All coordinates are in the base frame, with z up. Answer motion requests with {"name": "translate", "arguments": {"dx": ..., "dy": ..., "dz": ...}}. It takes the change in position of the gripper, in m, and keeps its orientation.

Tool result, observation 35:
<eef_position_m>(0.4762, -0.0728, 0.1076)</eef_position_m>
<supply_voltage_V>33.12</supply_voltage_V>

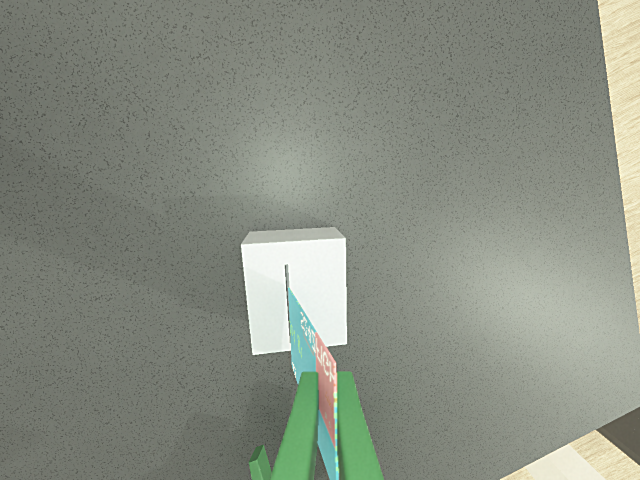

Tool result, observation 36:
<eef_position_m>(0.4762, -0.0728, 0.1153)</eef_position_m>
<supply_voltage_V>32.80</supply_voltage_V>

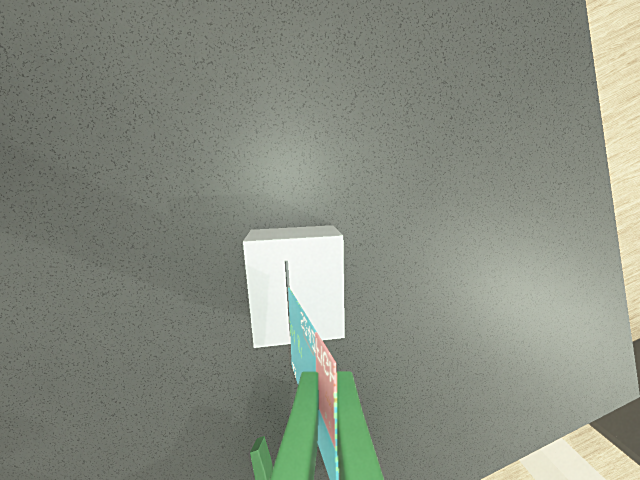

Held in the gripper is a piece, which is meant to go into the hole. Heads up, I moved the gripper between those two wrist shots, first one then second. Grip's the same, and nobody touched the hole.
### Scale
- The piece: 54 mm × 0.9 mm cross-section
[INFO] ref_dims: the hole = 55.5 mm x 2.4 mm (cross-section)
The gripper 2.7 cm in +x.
{"name": "translate", "arguments": {"dx": 0.0270, "dy": 0.0000, "dz": 0.0000}}
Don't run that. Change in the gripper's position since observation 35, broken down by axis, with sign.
(0.0000, 0.0000, 0.0077)
